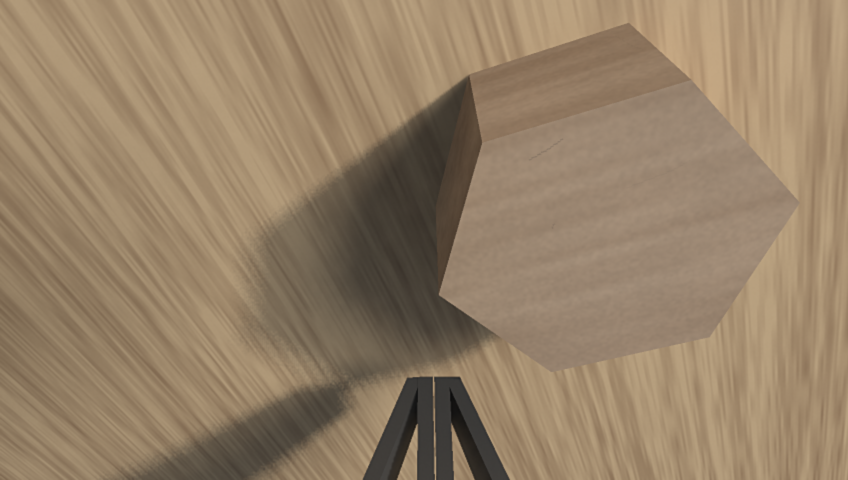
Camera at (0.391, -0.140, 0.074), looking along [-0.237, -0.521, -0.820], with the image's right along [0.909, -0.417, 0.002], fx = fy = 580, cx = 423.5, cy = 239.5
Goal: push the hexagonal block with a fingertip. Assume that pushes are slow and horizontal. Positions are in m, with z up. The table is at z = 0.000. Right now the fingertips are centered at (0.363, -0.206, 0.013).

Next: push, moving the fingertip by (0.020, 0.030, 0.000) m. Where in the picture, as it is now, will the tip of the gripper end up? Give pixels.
(483, 201)

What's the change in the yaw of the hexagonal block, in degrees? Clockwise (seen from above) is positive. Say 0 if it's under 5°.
34
